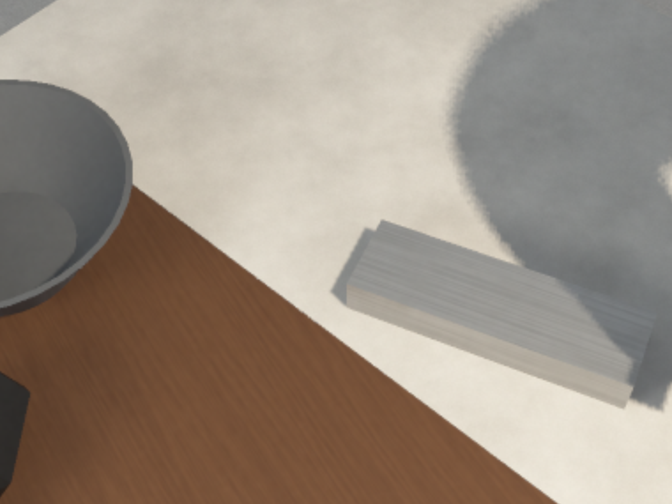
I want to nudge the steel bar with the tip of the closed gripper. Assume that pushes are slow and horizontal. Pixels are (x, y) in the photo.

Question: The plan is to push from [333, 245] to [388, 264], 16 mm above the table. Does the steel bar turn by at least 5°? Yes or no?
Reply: No
